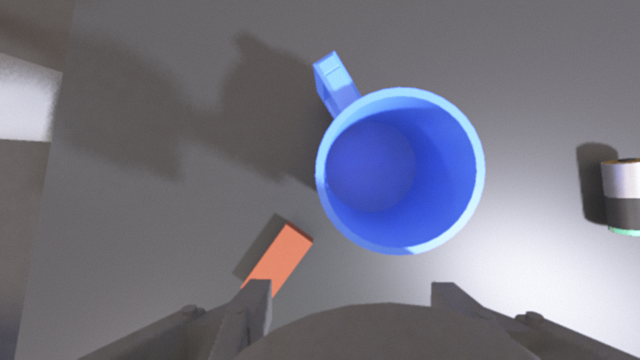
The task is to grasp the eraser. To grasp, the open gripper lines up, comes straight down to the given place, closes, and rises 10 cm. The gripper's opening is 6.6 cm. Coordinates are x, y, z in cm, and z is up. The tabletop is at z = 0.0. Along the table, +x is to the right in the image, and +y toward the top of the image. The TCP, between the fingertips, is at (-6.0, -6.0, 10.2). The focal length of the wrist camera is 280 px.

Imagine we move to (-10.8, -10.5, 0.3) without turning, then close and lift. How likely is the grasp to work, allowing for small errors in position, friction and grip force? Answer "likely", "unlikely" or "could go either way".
could go either way
